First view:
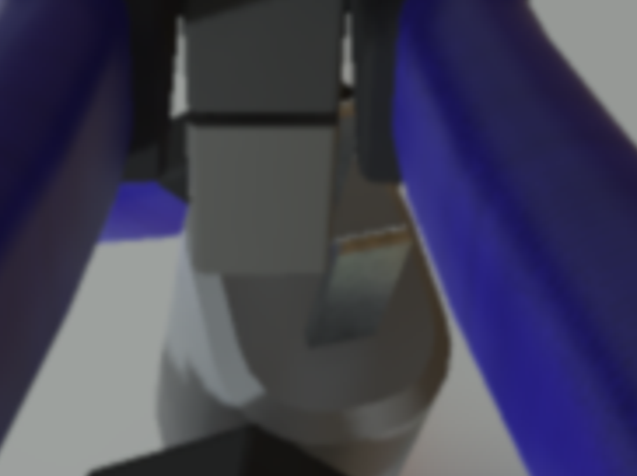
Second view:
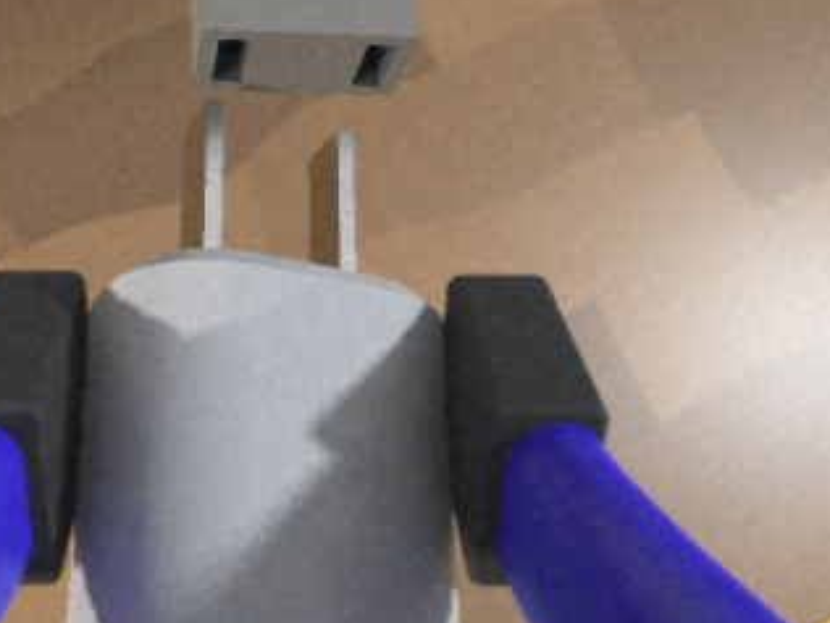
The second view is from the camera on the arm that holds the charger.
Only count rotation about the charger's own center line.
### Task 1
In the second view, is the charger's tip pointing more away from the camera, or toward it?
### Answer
away
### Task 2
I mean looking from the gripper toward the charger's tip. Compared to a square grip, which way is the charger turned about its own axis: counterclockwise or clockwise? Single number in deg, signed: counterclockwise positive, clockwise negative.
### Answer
-23
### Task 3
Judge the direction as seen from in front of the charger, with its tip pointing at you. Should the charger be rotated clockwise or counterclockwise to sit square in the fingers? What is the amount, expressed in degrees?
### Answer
clockwise, 23 deg
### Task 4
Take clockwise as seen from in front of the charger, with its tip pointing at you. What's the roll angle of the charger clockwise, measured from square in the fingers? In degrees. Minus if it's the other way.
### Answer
-23
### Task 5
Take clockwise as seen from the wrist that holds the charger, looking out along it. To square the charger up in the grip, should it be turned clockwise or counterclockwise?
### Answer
counterclockwise
